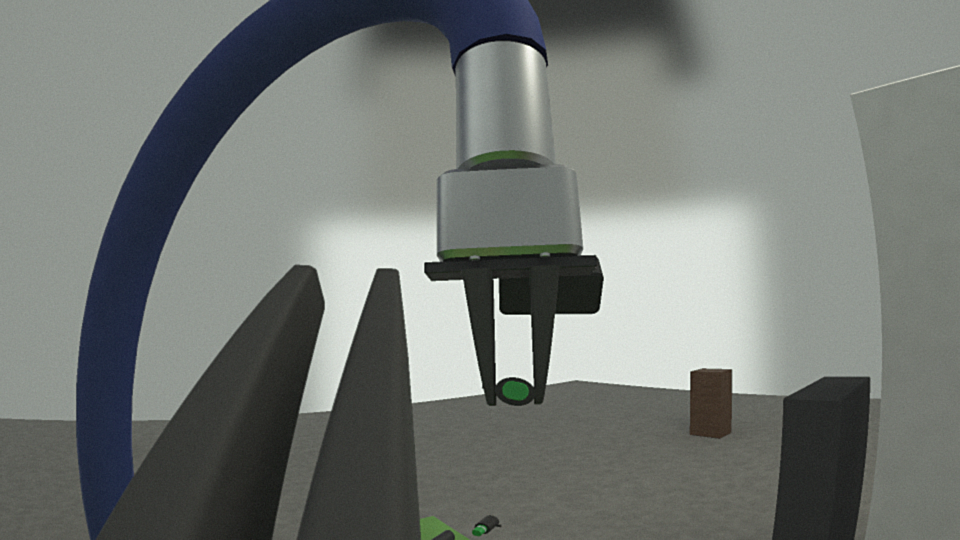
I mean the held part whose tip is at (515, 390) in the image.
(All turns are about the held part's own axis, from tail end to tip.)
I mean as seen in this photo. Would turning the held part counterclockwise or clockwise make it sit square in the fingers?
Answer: counterclockwise
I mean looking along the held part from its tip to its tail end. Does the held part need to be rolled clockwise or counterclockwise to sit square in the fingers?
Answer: counterclockwise
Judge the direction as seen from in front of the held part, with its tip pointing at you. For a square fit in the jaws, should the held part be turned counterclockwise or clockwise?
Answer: counterclockwise
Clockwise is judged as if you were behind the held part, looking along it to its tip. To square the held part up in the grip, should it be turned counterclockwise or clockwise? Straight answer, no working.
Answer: clockwise
